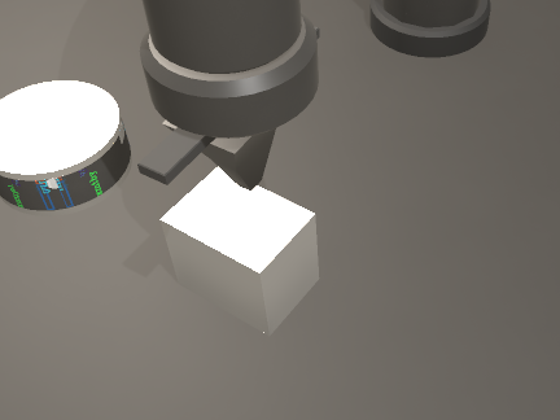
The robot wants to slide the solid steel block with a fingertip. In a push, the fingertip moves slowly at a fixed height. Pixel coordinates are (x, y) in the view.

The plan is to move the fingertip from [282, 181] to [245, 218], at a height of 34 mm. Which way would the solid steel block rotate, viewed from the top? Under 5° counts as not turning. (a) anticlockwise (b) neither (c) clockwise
a
